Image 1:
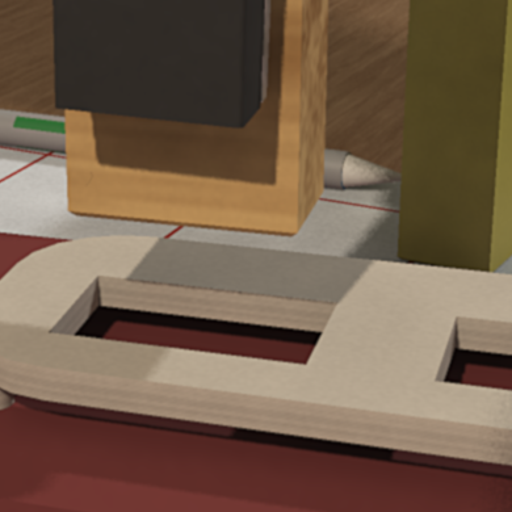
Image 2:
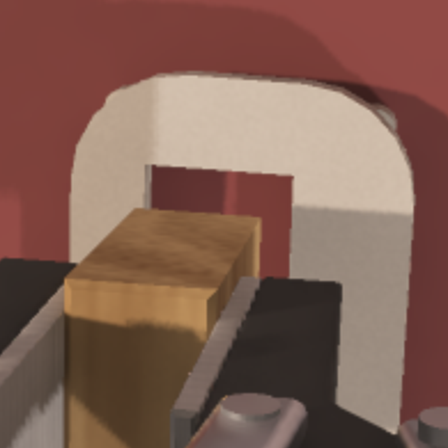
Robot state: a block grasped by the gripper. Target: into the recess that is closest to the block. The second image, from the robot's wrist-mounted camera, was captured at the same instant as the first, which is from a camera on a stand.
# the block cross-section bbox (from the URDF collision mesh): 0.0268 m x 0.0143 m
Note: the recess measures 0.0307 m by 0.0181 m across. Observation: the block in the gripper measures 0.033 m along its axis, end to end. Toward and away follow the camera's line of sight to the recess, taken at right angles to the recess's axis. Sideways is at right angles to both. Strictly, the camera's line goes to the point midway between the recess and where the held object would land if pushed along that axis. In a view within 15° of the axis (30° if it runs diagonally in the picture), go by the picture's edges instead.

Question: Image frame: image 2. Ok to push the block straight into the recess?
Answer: Yes. It's lined up and straight, so guide it straight in.
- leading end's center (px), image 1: (197, 207)
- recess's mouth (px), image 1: (195, 317)
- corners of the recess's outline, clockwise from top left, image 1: (98, 275), (337, 302), (306, 364), (48, 332)
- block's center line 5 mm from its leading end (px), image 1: (197, 166)
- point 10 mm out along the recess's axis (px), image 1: (195, 239)
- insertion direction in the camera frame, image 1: [0.01, 0.94, 0.35]
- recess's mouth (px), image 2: (215, 289)
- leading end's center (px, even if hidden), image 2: (195, 322)
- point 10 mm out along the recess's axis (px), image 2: (201, 312)
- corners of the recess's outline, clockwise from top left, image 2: (144, 164), (293, 175), (282, 409), (140, 399)
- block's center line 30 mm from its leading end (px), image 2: (142, 410)
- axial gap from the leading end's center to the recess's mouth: 14 mm
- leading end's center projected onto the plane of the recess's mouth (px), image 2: (215, 290)
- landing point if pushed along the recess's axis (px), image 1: (196, 317)
